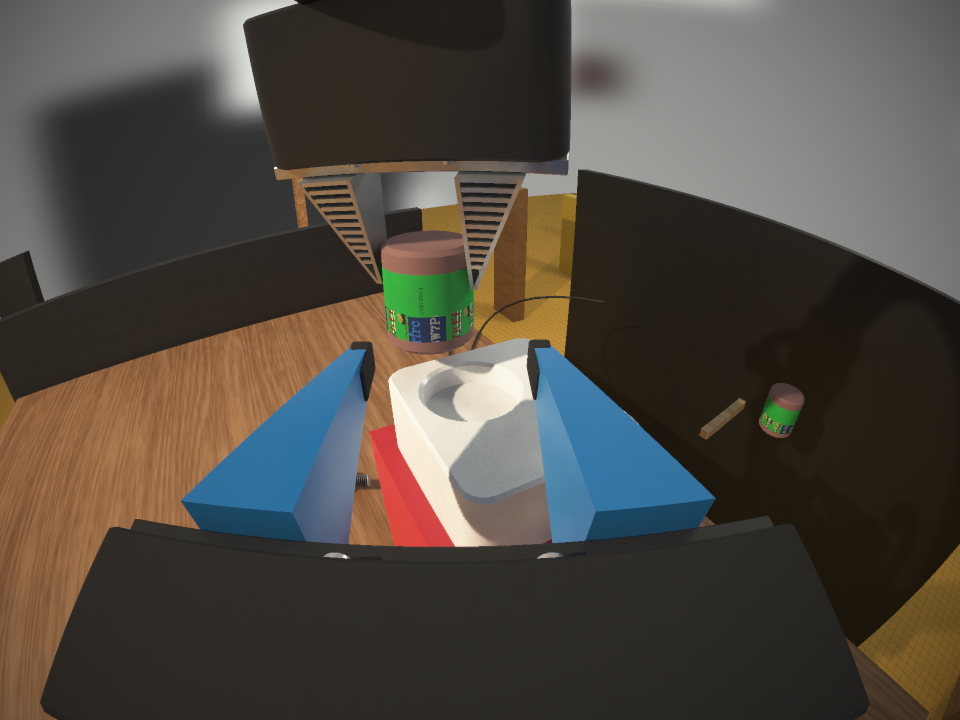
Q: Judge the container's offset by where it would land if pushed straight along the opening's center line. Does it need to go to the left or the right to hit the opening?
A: right
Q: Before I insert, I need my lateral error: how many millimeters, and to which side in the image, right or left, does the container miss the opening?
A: 16.2 mm, left
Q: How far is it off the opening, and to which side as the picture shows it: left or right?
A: 16.2 mm to the left
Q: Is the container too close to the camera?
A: No.
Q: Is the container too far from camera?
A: Yes
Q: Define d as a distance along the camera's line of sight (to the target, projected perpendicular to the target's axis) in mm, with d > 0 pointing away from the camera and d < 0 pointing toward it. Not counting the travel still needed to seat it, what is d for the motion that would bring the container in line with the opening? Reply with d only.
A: -26.0
